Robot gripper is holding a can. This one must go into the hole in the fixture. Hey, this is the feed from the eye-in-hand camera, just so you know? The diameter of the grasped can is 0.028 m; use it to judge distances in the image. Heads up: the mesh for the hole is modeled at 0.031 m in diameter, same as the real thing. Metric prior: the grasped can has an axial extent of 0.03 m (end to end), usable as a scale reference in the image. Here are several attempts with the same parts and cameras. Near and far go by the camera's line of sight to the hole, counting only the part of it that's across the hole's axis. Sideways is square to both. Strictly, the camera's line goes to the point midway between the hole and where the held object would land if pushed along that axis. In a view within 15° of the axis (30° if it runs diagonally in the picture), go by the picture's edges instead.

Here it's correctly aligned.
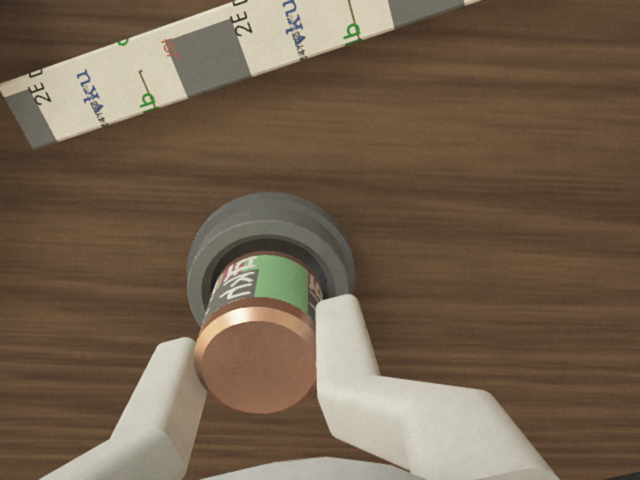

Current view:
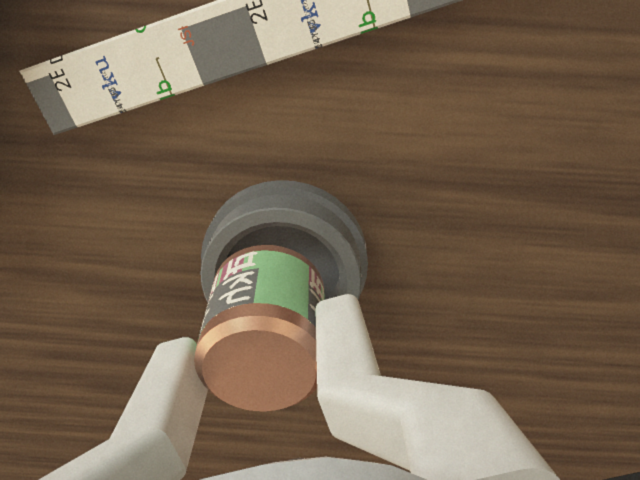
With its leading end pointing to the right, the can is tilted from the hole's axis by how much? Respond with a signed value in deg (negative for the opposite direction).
-4
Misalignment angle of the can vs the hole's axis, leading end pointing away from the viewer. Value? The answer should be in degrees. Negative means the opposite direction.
-6
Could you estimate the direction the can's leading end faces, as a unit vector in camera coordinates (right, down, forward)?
[-0.01, -0.55, 0.84]

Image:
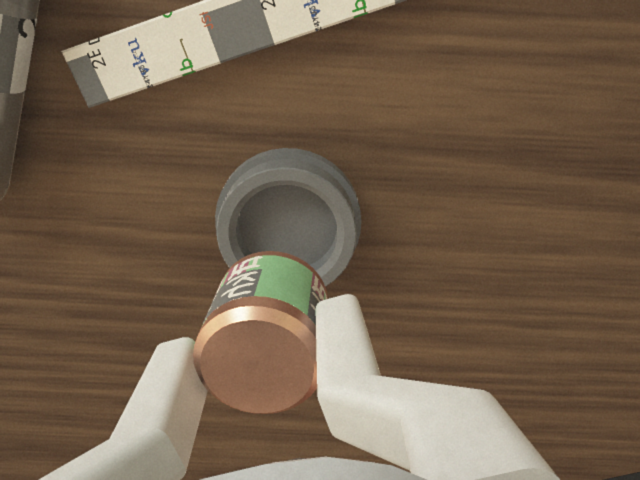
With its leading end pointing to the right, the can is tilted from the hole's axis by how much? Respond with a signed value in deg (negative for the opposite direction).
2
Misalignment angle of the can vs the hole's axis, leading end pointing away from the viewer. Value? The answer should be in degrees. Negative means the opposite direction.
-1
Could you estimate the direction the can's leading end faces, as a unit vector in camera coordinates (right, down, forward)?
[0.04, -0.42, 0.91]

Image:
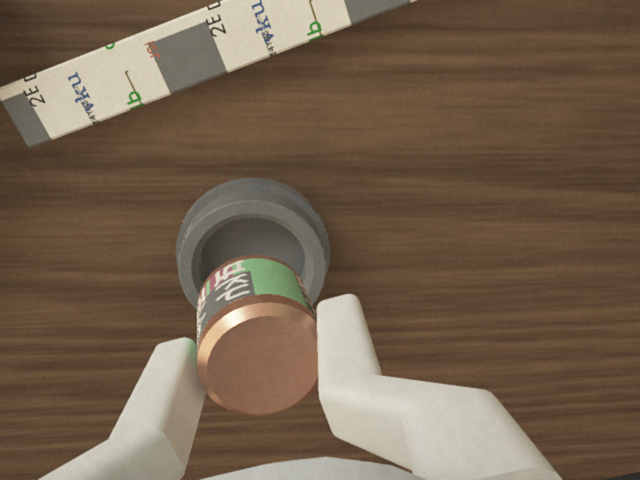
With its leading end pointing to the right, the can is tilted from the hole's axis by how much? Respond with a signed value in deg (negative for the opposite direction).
-6
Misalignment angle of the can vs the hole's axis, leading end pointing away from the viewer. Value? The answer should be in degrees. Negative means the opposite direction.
3
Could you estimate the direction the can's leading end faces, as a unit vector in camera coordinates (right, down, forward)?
[-0.20, -0.36, 0.91]

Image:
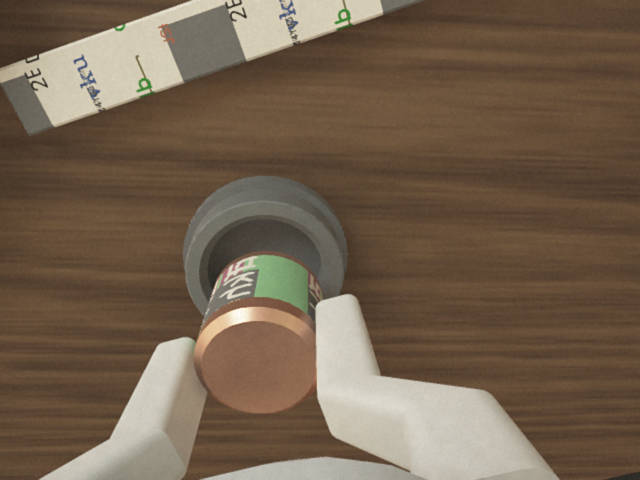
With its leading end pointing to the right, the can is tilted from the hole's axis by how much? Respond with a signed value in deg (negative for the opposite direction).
3
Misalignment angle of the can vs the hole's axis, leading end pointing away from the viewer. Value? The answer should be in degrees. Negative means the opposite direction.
-1
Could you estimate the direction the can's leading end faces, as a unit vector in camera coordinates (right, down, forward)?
[-0.02, -0.43, 0.90]

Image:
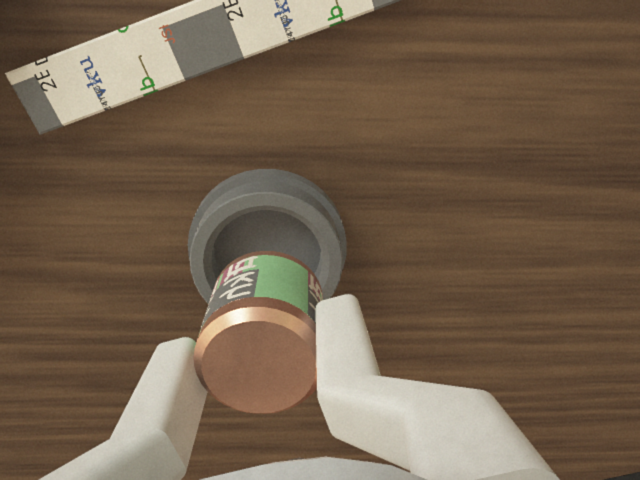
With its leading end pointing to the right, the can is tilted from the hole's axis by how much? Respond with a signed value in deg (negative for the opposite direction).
2
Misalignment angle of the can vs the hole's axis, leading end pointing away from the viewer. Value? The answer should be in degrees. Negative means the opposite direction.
-1
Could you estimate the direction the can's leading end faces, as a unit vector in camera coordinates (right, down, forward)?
[-0.02, -0.43, 0.90]

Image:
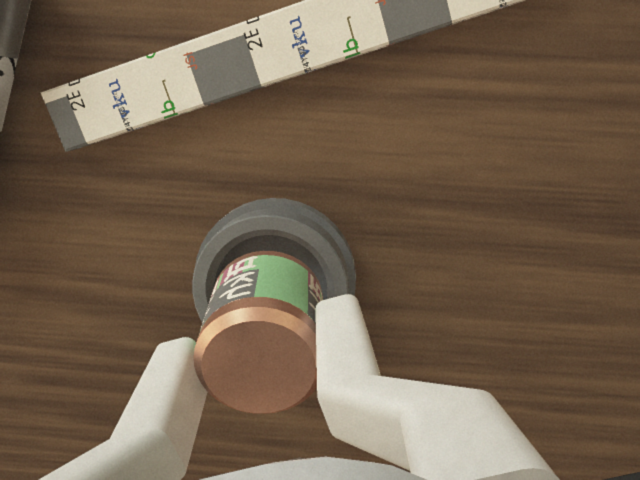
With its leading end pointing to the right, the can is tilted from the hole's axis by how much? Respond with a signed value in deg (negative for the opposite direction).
-8
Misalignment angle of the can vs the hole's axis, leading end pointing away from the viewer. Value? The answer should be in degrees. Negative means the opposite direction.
-8
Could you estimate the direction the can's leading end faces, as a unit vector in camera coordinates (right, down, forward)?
[-0.02, -0.43, 0.90]

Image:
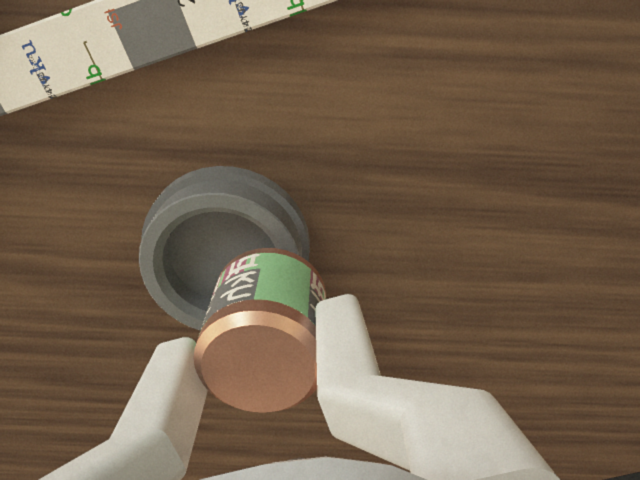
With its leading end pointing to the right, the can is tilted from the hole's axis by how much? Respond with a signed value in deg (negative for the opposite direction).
1
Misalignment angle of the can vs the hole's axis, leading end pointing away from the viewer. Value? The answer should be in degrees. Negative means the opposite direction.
-2
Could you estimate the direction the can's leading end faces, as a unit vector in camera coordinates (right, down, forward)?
[0.02, -0.49, 0.87]
